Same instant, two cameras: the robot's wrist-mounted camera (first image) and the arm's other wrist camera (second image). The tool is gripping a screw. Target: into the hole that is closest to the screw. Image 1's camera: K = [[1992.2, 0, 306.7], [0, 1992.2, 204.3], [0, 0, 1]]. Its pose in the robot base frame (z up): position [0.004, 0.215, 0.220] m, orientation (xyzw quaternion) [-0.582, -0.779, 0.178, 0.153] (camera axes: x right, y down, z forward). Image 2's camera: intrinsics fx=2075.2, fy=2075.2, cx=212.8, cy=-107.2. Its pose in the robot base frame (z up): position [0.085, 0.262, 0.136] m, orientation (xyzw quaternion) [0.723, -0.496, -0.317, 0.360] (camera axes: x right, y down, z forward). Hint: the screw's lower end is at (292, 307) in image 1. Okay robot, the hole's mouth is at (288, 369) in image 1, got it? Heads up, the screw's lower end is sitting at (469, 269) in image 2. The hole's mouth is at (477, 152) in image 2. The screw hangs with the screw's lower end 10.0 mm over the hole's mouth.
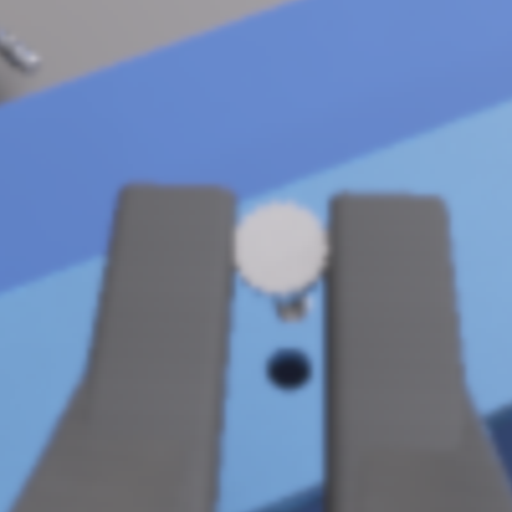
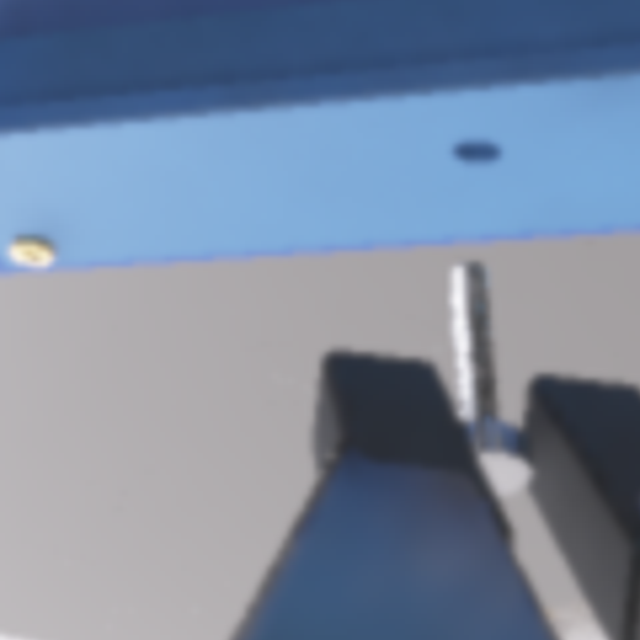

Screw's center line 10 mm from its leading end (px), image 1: (286, 276)
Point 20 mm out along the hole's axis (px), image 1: (294, 272)
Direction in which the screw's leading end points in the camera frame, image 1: [0.05, 0.29, 0.95]
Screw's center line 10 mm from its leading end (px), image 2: (478, 379)
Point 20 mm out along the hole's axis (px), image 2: (469, 381)
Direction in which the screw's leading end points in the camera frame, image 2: [0.02, -0.74, 0.68]
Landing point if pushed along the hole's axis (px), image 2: (473, 159)
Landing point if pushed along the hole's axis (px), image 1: (289, 353)
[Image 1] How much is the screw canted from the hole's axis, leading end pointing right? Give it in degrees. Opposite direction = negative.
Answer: 4
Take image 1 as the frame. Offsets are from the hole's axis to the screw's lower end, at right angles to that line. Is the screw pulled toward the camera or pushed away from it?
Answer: pushed
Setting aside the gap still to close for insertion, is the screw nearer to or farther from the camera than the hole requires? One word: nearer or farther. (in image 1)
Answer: farther
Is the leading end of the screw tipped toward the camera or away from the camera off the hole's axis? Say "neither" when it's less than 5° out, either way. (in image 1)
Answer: Away
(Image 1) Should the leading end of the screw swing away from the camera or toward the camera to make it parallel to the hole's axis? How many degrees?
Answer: 10° toward
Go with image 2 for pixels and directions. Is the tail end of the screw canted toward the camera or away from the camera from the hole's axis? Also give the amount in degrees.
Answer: 9° toward
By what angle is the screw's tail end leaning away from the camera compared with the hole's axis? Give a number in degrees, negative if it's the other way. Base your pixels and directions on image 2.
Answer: -9
